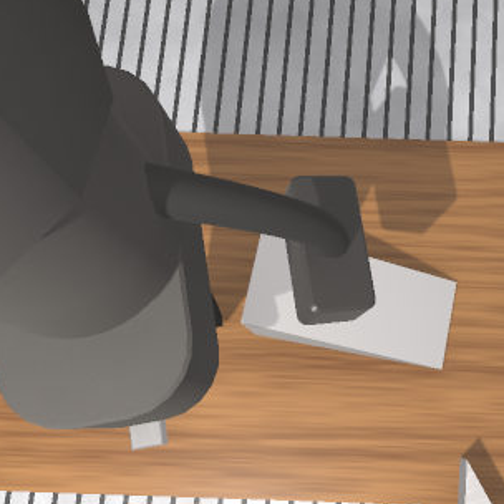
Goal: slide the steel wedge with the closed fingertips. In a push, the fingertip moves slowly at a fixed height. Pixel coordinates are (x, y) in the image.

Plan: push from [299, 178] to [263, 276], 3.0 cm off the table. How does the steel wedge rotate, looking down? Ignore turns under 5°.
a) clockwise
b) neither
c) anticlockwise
c
